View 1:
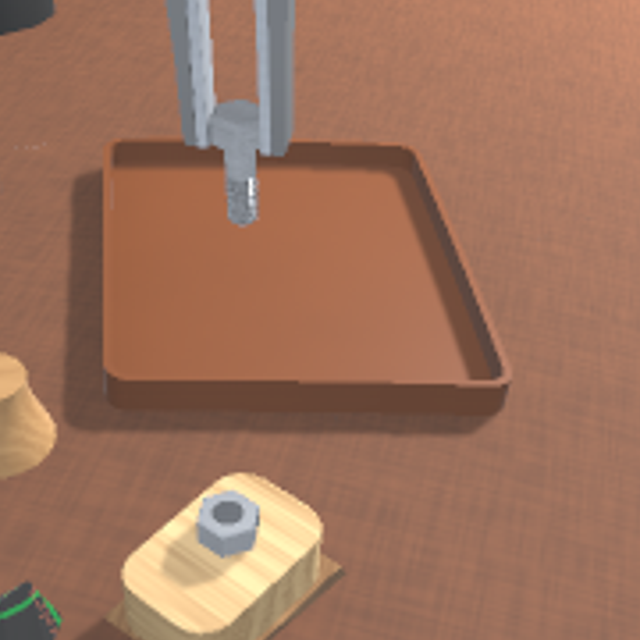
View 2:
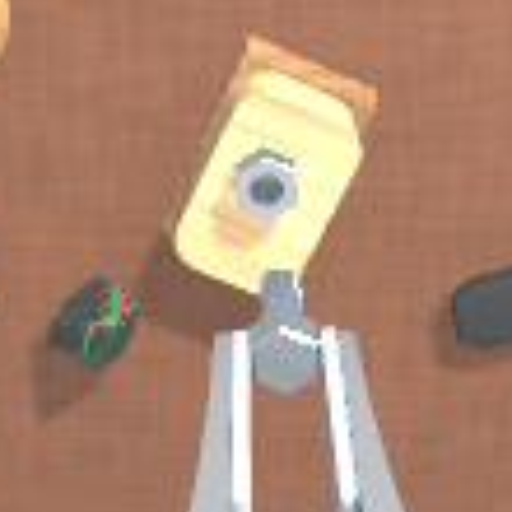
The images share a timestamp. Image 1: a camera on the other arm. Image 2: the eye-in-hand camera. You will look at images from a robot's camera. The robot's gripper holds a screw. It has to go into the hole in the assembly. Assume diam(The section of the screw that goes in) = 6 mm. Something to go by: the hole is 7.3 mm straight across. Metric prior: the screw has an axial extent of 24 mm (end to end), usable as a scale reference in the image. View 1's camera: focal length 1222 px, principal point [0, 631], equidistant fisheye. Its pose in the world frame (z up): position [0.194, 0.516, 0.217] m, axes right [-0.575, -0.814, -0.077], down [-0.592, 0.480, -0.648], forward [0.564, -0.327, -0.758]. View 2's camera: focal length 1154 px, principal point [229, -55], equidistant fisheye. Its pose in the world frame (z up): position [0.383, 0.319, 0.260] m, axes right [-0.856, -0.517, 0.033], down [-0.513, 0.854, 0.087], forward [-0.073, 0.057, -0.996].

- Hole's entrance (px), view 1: [227, 512]
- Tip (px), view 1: [242, 217]
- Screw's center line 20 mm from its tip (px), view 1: [239, 128]
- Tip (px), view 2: [280, 283]
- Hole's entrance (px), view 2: [266, 190]
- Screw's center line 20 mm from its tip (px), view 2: [284, 350]
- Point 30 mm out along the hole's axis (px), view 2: [269, 251]
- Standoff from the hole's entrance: 70.6 mm
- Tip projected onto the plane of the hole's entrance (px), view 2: [270, 127]
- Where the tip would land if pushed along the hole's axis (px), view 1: [247, 469]
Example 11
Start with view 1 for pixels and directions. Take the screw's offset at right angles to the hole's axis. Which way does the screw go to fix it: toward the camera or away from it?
Toward the camera, 13.3 mm.
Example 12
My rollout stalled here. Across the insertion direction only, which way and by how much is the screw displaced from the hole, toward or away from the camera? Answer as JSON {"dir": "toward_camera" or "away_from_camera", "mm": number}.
{"dir": "away_from_camera", "mm": 13.3}
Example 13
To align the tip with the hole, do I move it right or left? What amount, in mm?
Left, 4.6 mm
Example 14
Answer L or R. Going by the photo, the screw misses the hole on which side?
R
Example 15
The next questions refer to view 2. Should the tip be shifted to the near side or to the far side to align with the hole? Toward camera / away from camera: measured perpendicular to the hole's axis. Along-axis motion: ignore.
Far side
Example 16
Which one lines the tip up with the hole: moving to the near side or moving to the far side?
Far side
